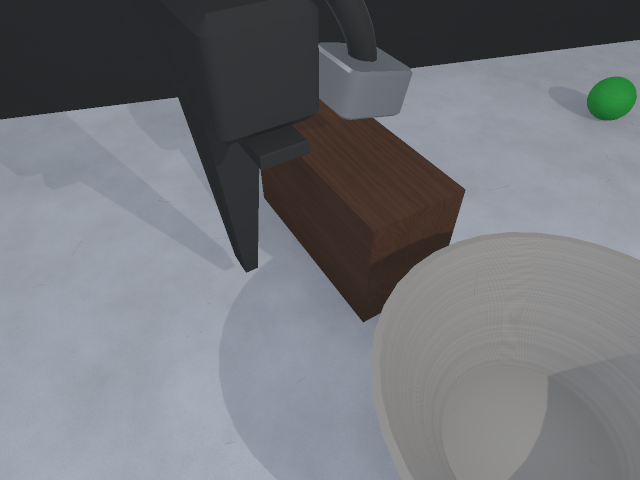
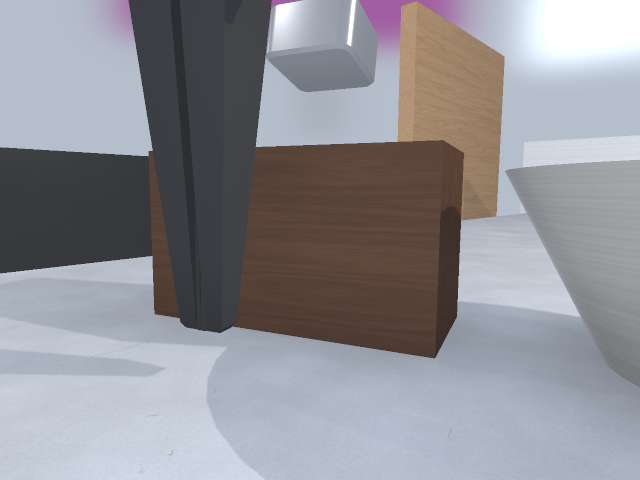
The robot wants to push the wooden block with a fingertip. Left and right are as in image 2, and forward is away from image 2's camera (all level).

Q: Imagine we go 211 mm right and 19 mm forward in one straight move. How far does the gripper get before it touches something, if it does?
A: About 72 mm
